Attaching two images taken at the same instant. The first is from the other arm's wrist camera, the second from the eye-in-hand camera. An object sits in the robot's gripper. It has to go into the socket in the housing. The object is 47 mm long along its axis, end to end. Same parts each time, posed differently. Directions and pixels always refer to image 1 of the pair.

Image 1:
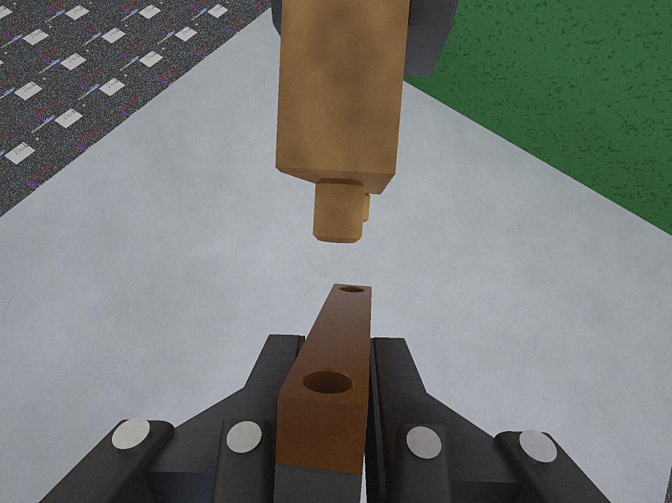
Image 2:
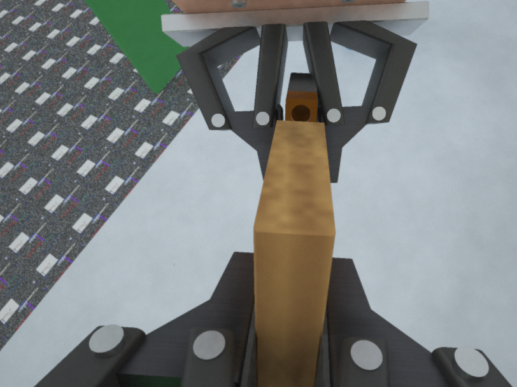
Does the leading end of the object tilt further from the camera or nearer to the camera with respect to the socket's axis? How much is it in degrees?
0 degrees
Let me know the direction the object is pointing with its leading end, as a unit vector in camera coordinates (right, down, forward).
[-0.06, 0.99, 0.13]

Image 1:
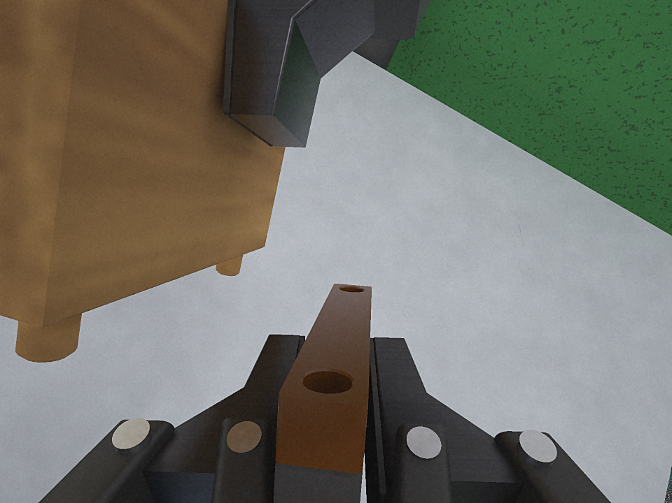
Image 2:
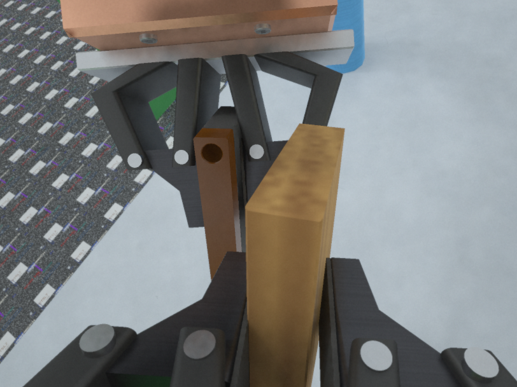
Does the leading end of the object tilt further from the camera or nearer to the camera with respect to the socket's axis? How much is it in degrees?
further, 3 degrees
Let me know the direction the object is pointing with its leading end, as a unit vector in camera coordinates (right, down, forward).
[-0.23, 0.96, 0.16]

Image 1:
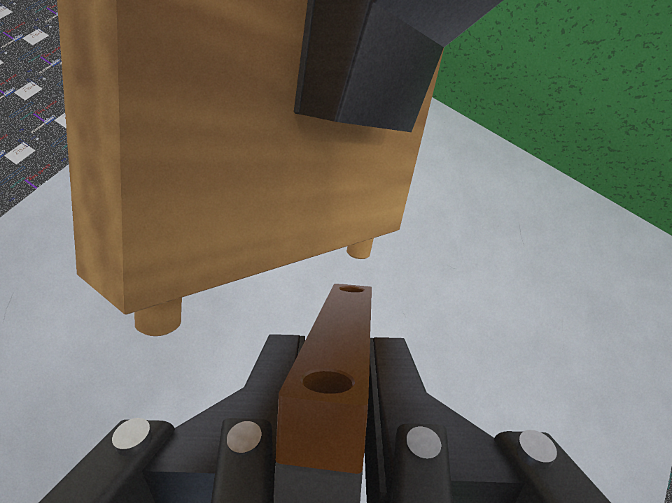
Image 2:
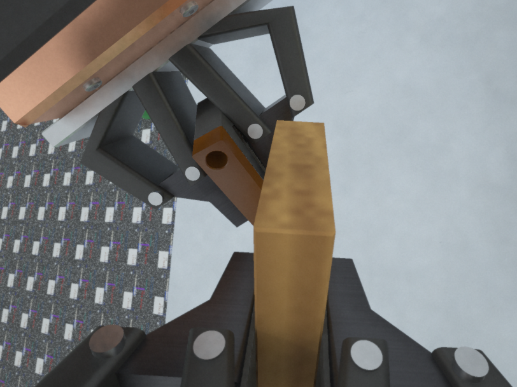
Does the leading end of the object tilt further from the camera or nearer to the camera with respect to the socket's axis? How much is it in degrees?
further, 13 degrees
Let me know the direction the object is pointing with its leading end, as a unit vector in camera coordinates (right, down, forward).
[-0.17, 0.92, 0.35]

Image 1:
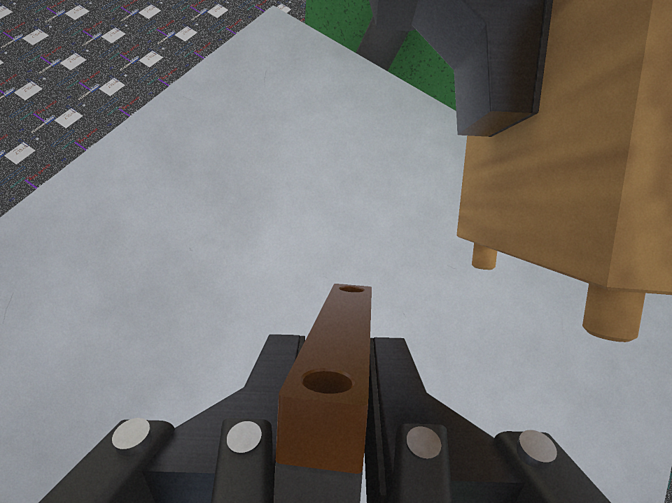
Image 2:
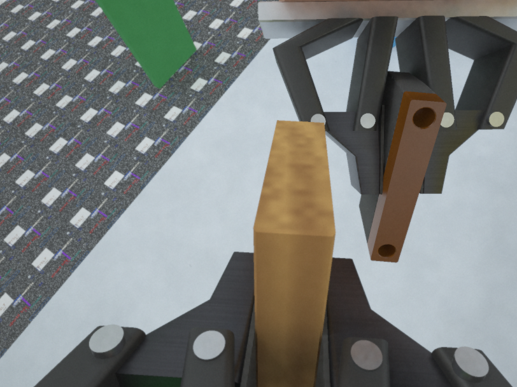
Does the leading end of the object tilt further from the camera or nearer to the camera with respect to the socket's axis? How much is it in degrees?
0 degrees
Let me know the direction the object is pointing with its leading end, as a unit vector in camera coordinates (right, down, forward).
[-0.06, 0.99, 0.13]

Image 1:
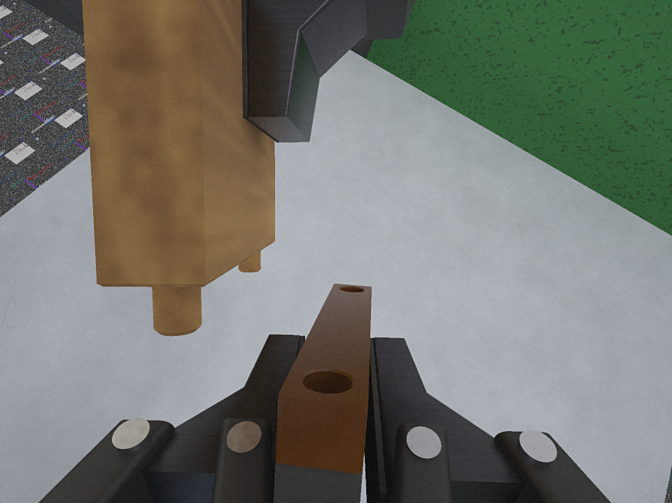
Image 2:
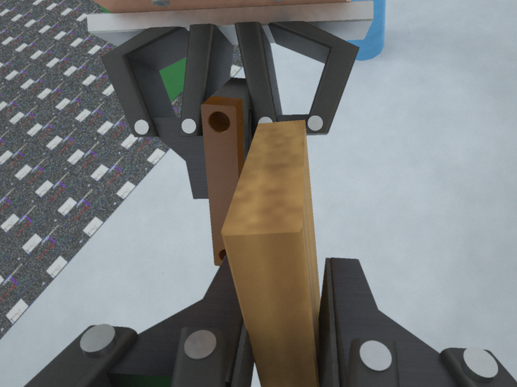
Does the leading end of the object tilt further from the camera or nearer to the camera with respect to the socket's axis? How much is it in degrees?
nearer, 2 degrees
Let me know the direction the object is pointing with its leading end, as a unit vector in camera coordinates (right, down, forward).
[-0.01, 0.99, 0.10]

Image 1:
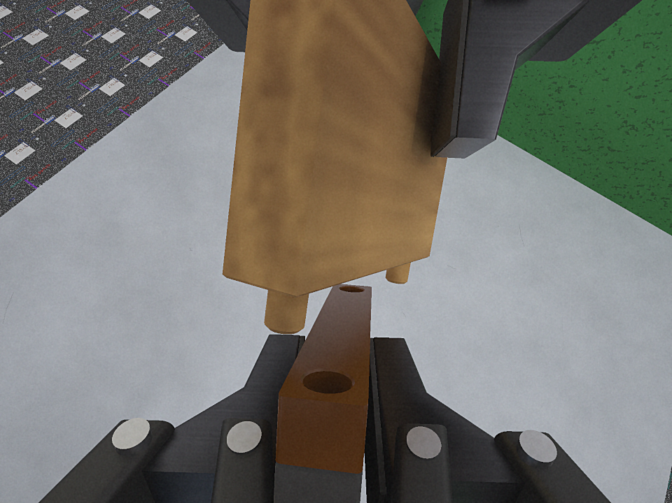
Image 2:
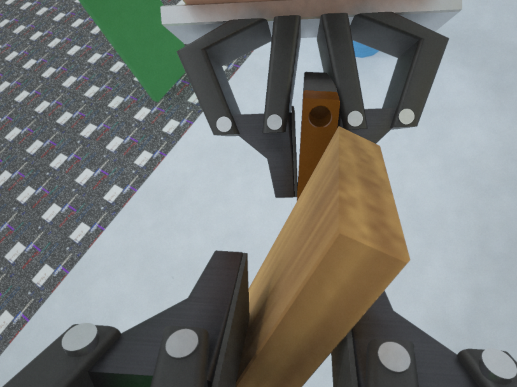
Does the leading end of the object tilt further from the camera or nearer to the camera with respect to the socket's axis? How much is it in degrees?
0 degrees
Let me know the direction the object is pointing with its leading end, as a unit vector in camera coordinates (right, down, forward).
[-0.14, 0.98, 0.14]
